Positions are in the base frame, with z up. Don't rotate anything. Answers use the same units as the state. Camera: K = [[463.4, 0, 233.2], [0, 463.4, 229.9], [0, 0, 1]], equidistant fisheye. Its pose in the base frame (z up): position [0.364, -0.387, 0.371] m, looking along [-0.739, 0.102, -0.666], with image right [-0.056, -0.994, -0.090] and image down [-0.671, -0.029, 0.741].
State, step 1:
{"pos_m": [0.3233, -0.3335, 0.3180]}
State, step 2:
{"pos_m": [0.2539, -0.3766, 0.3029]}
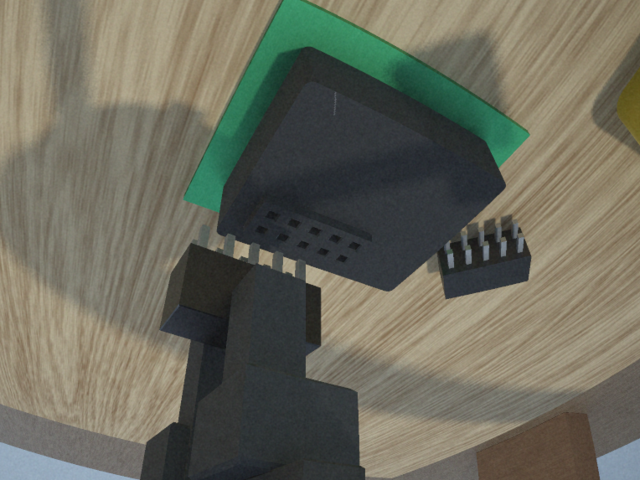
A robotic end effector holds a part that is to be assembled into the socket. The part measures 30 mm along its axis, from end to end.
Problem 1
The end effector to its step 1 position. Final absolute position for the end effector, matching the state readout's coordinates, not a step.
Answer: [0.3233, -0.3335, 0.3180]

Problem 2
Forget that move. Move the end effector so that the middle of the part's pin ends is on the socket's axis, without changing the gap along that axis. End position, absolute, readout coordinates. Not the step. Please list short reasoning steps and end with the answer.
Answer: Now at [0.2539, -0.3766, 0.3029]
Move by [-0.0096, -0.0192, 0.0000]
x: 0.2539 - 0.0096 = 0.2443
y: -0.3766 - 0.0192 = -0.3958
z: 0.3029 + 0.0000 = 0.3029
Answer: [0.2443, -0.3958, 0.3029]

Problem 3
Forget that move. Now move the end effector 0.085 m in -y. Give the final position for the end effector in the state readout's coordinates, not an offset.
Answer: [0.2539, -0.4616, 0.3029]
